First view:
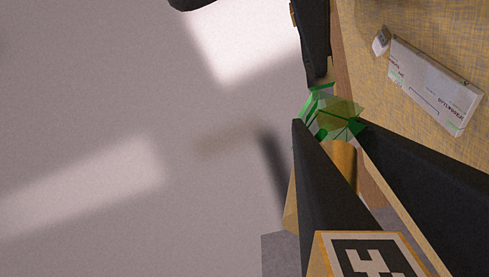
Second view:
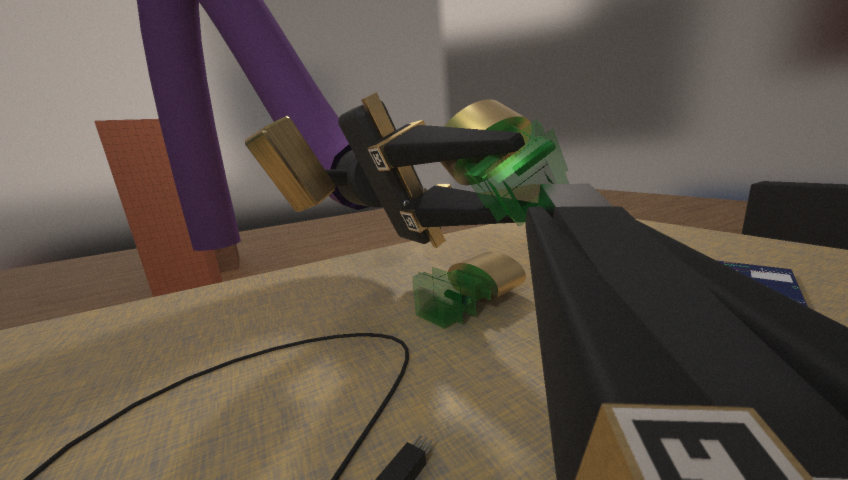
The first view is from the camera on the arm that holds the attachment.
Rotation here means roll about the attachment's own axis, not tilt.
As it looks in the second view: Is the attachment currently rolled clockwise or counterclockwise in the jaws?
Counterclockwise
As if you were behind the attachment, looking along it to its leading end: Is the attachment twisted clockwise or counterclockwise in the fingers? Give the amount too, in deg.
13 degrees clockwise
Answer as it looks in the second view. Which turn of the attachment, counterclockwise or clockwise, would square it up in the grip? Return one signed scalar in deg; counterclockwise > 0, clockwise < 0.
-13
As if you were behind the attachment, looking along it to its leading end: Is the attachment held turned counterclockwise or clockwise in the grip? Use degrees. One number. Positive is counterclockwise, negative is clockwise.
-13
